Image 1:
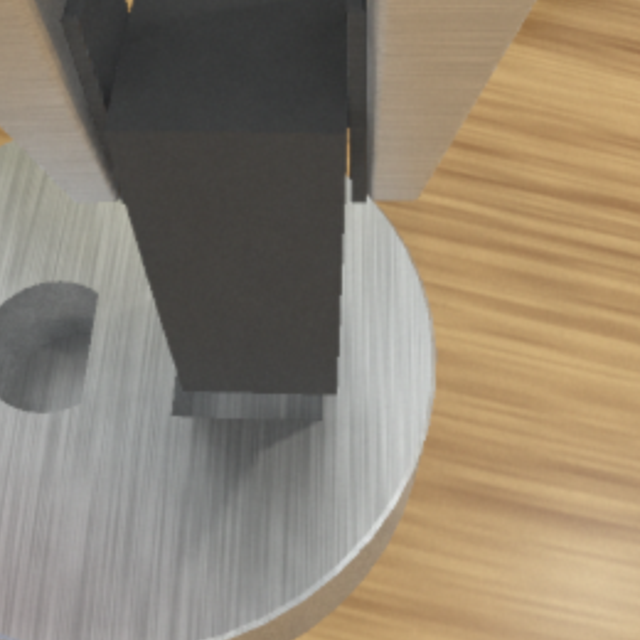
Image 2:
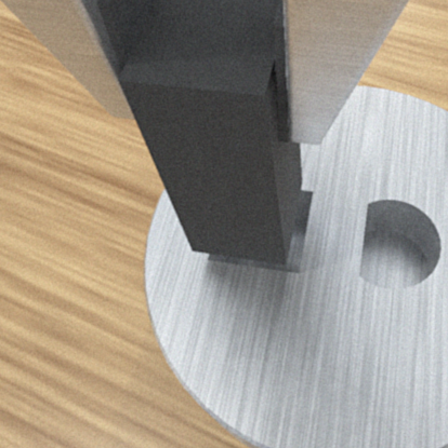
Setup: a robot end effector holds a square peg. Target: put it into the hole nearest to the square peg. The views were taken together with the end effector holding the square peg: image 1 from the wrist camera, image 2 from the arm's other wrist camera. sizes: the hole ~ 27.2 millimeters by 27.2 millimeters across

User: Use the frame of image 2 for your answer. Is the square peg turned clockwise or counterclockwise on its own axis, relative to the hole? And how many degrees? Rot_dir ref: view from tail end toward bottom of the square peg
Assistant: 0°
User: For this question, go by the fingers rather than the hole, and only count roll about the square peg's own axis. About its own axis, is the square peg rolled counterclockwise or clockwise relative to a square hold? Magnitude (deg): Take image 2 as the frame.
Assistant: 0°
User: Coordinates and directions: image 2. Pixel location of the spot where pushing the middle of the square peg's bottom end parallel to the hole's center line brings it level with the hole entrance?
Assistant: (252, 227)
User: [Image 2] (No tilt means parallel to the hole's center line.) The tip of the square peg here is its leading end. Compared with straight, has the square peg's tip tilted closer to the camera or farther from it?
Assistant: Closer to the camera.
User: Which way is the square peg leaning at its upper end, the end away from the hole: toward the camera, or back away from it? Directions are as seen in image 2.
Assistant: Back away from it
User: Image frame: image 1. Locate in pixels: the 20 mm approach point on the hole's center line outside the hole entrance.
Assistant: (243, 296)
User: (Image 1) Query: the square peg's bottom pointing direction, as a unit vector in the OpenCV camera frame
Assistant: [-0.03, 0.53, 0.85]
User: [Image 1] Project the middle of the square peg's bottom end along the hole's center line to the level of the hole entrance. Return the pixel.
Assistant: (265, 345)
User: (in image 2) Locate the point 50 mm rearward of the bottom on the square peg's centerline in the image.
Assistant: (224, 106)
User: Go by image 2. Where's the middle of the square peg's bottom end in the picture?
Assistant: (249, 216)
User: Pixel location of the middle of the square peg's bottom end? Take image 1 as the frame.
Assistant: (263, 324)
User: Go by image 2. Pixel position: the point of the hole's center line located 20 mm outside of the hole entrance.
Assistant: (254, 192)
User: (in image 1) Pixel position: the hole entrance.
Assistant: (250, 351)
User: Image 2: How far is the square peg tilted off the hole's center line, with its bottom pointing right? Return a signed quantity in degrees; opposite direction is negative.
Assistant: -1
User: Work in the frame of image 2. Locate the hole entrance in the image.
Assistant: (261, 224)
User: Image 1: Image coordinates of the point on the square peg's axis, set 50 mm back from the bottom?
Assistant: (245, 152)
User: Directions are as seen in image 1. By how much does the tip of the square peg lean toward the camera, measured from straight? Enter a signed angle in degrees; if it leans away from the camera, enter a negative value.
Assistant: -2°
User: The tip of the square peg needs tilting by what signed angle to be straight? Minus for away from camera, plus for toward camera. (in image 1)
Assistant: +2°
